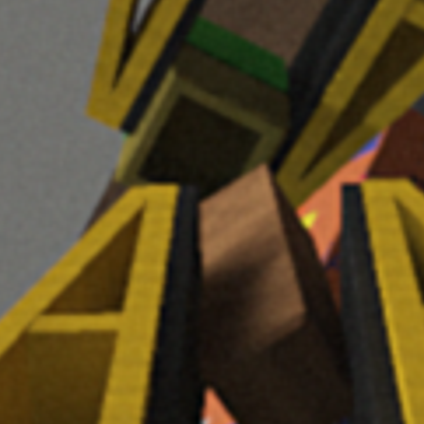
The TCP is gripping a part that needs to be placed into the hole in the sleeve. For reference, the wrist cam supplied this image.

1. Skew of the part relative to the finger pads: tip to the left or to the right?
left

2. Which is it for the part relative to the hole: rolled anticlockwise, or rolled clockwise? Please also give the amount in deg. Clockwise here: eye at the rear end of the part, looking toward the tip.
29.8° clockwise

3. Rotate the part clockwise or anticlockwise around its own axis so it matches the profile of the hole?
anticlockwise
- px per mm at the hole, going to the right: 11.1
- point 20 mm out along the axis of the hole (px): (192, 243)
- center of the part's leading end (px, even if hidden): (250, 223)

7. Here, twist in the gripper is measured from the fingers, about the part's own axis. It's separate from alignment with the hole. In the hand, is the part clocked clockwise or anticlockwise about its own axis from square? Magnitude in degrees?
31.1° anticlockwise

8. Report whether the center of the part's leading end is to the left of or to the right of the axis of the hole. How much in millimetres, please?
4.6 mm right

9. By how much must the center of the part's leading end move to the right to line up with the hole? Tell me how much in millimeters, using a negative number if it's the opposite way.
-4.6
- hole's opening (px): (201, 155)
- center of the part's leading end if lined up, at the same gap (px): (197, 198)
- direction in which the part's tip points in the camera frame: [-0.09, -0.25, 0.96]

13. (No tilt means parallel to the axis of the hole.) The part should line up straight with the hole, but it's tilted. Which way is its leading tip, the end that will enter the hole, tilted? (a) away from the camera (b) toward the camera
a

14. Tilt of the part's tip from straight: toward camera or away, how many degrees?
Away, 3.9°

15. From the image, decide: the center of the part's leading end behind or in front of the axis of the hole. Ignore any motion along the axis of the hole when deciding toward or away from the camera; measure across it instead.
behind

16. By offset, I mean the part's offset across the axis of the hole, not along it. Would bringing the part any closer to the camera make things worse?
No

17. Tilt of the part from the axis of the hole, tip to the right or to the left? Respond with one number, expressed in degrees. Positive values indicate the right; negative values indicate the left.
-3.8

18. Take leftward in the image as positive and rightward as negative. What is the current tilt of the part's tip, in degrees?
3.8°
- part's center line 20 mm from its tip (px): (268, 313)
